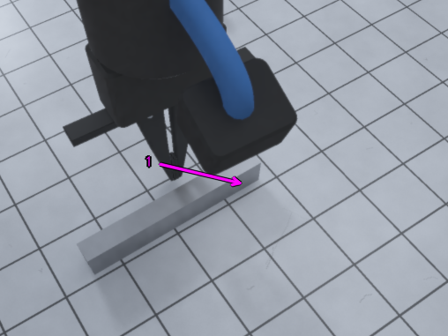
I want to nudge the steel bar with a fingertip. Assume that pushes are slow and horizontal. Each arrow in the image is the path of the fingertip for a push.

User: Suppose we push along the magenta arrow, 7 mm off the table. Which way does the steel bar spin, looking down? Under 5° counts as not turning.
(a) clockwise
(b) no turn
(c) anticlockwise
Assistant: a
